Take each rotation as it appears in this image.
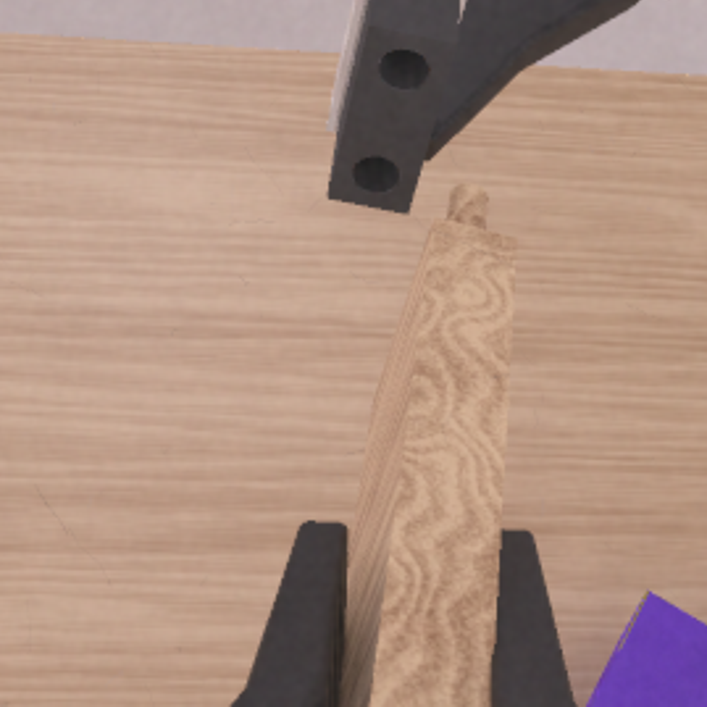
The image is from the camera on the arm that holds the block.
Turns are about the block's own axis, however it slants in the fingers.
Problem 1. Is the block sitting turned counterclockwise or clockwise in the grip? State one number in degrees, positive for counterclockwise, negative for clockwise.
-12.8
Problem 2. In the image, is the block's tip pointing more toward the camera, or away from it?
away
